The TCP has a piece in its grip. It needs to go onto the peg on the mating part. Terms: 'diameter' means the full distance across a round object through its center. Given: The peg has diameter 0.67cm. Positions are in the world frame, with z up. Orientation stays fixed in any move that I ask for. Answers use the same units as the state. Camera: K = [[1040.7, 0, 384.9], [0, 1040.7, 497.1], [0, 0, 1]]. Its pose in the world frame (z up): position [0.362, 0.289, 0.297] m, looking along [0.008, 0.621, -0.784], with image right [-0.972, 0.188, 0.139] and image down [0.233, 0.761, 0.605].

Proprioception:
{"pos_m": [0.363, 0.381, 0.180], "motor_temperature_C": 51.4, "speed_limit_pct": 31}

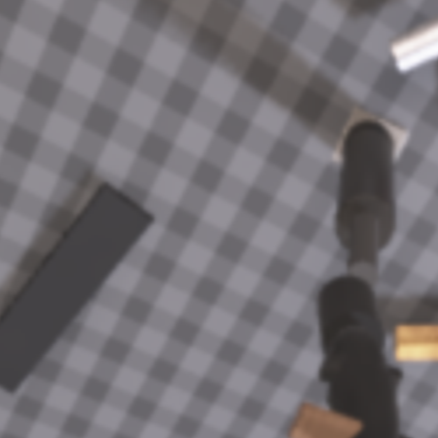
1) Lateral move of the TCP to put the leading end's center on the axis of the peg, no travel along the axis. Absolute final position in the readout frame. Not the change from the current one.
[0.360, 0.381, 0.180]
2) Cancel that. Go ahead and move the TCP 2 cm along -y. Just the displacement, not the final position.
[0.000, -0.020, 0.000]
